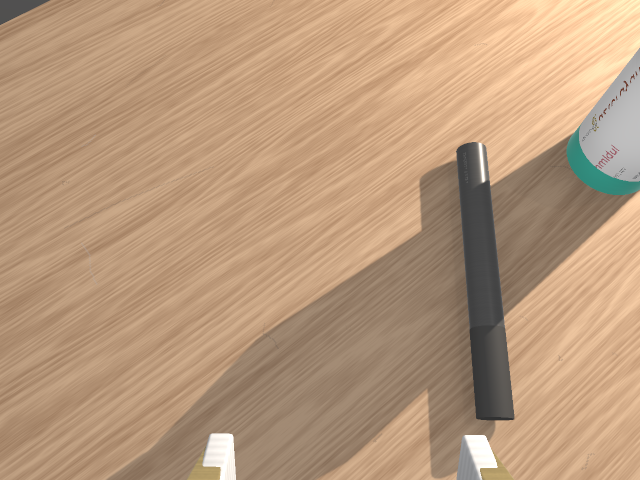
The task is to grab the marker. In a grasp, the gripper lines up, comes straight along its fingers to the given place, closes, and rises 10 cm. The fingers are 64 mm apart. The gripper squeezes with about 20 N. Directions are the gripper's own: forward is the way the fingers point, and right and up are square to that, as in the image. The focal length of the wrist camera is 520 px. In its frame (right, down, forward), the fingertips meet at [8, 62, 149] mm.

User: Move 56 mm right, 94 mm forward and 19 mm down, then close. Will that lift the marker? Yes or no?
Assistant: Yes
